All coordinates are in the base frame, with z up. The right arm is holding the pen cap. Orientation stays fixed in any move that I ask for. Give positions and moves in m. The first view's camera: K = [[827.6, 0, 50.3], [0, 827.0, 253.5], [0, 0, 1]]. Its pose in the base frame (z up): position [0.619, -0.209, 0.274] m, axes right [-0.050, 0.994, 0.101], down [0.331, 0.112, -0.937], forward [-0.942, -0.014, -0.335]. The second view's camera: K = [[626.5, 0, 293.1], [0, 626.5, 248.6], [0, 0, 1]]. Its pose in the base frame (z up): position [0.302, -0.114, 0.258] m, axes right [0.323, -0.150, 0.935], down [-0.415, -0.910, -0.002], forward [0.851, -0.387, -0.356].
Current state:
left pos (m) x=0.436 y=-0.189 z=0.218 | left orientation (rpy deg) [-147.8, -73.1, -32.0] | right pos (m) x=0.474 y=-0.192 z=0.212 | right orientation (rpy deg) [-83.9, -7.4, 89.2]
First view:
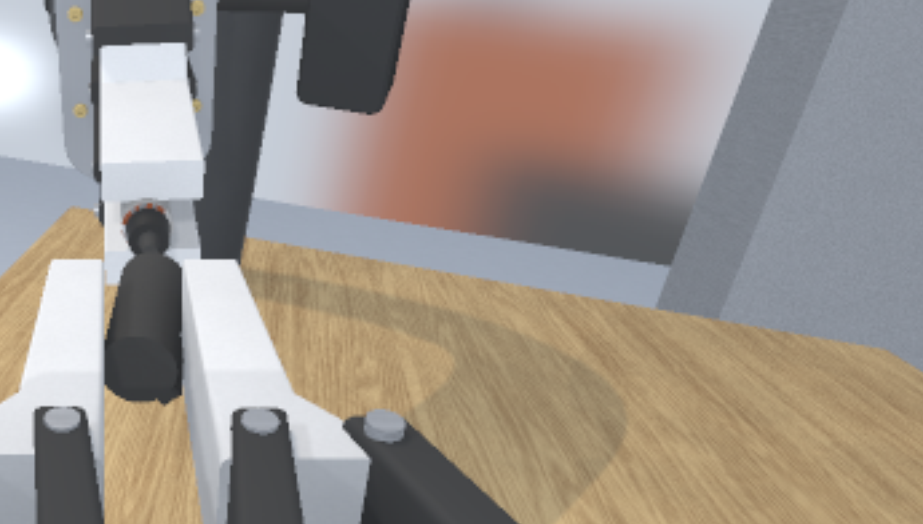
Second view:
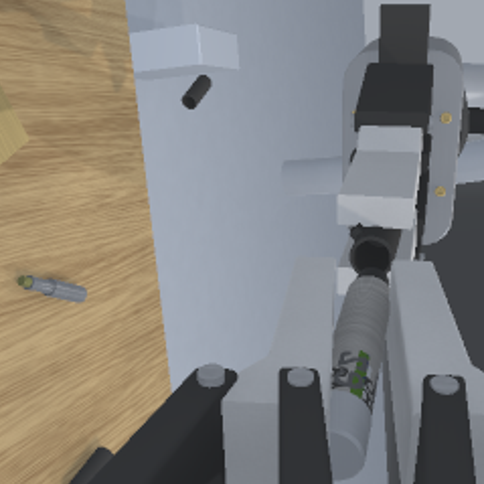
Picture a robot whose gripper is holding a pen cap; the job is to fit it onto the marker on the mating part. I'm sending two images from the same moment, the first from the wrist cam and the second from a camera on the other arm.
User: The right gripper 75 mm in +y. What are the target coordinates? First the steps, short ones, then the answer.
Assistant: Now at x=0.474 y=-0.192 z=0.212
Move by x=0.000 y=0.075 z=0.000
x: 0.474 + 0.000 = 0.474
y: -0.192 + 0.075 = -0.117
z: 0.212 + 0.000 = 0.212
Answer: x=0.474 y=-0.117 z=0.212
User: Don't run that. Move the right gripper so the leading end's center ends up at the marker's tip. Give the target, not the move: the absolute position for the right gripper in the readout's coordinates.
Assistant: x=0.464 y=-0.192 z=0.215
